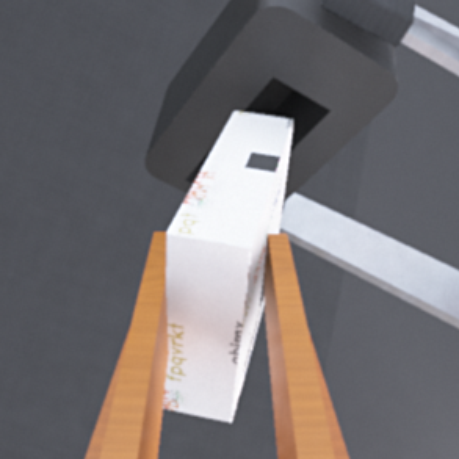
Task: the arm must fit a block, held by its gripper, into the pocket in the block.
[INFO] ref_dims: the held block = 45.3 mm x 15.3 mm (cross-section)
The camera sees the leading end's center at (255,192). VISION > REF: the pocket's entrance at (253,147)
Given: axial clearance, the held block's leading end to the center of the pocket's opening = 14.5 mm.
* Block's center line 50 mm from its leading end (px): (215,301)
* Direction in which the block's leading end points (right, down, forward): [0.19, -0.49, 0.85]
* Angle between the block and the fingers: 13 deg
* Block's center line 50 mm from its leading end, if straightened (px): (232,353)
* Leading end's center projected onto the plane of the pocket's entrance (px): (260,155)

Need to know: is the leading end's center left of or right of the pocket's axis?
Right

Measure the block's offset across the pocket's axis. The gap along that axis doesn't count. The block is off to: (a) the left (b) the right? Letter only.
b

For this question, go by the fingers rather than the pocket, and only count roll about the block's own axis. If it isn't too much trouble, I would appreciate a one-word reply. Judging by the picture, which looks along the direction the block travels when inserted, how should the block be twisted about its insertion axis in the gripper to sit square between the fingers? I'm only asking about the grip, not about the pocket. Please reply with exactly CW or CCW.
CCW

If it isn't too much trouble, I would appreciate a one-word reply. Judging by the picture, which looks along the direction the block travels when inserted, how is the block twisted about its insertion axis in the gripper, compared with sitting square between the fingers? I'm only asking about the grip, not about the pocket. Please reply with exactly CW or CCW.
CW

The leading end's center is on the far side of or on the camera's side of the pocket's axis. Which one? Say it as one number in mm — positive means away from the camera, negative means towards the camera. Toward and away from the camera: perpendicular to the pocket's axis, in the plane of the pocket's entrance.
2.8

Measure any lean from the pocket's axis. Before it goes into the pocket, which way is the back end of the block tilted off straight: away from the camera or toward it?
The back end is tilted 19° toward the camera.

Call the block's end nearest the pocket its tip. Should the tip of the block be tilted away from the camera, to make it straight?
No

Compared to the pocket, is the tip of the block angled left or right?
Right.

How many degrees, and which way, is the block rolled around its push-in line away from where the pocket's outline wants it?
30° counterclockwise.

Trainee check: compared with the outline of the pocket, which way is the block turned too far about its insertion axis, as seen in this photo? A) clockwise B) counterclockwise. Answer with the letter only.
B

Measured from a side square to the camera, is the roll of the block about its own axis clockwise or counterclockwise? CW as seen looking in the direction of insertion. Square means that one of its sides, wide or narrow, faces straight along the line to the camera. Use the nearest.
Counterclockwise
